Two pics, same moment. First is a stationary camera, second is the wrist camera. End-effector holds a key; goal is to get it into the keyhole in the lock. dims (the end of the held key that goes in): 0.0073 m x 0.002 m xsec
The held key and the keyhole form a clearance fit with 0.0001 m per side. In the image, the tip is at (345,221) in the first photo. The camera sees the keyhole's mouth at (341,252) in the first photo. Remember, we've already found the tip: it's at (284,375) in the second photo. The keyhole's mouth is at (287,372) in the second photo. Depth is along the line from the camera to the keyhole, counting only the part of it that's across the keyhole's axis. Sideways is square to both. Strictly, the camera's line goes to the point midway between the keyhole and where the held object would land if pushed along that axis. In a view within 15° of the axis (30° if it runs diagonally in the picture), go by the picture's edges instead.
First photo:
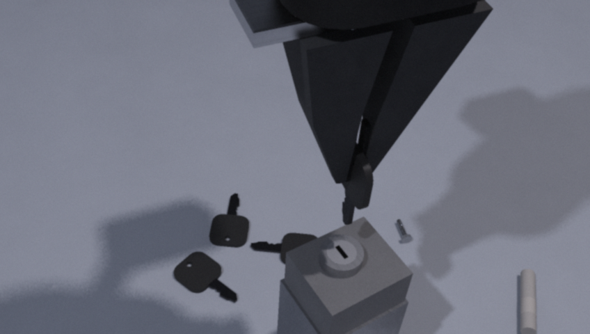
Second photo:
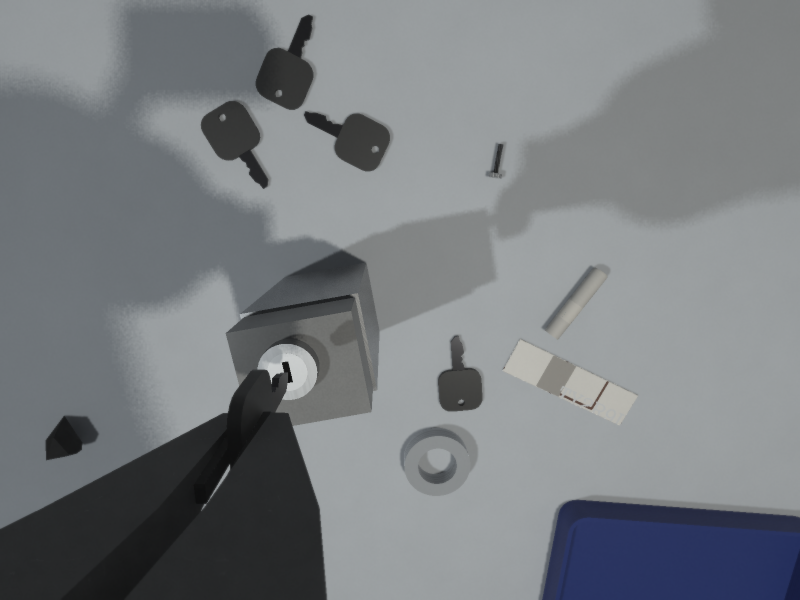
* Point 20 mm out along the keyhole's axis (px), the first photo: (346,223)
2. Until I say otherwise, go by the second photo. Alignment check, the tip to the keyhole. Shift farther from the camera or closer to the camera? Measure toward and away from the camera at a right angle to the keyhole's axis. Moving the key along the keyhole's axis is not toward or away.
Farther
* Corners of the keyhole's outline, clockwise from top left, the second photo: (281,362), (288,361), (293,382), (286,383)
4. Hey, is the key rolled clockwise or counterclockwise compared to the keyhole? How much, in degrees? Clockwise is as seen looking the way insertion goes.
Clockwise, 10 deg
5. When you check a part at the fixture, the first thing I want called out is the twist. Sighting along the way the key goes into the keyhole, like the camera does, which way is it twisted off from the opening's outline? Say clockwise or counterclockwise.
clockwise
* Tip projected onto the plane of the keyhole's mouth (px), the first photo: (342,243)
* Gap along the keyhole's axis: 14.9 mm
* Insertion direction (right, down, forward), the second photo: [-0.03, -0.21, 0.98]
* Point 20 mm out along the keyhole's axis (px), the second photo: (274,396)
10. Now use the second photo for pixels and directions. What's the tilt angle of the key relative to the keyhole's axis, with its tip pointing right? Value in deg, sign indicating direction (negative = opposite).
0
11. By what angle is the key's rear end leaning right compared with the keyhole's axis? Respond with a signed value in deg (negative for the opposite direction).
0
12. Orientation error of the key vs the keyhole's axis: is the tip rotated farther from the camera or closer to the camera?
Closer
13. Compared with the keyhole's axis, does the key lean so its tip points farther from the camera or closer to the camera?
Closer
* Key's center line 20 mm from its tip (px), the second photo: (267,405)
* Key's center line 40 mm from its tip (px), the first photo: (355,159)
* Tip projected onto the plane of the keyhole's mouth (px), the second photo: (293,359)
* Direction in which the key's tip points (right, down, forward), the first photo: [-0.04, 0.66, 0.75]
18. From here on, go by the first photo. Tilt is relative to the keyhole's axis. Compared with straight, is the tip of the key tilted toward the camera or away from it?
The tip is tilted 3° away from the camera.
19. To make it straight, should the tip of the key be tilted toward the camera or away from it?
The tip should be tilted 3° toward the camera.
